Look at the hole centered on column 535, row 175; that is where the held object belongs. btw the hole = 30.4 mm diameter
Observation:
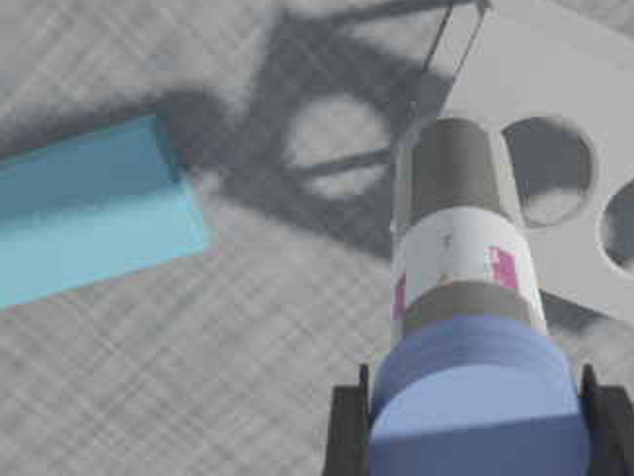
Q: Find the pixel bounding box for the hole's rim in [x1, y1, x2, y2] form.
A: [477, 117, 592, 229]

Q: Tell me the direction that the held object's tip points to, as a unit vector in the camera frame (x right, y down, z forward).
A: [0.02, -0.59, 0.81]

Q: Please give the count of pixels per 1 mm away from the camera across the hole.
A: 3.6

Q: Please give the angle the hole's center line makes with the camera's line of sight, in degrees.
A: 22 deg

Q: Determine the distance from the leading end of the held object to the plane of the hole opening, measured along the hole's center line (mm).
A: 17.1 mm

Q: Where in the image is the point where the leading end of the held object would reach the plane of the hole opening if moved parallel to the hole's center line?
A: (449, 139)

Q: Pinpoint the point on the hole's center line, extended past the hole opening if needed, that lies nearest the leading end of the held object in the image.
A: (543, 200)

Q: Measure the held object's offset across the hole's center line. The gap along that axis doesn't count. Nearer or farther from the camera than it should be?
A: nearer

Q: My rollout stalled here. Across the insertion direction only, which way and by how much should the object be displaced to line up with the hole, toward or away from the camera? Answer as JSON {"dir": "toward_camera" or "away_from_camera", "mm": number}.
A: {"dir": "away_from_camera", "mm": 15.5}

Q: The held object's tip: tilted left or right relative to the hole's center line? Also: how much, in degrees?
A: Right, 1 deg
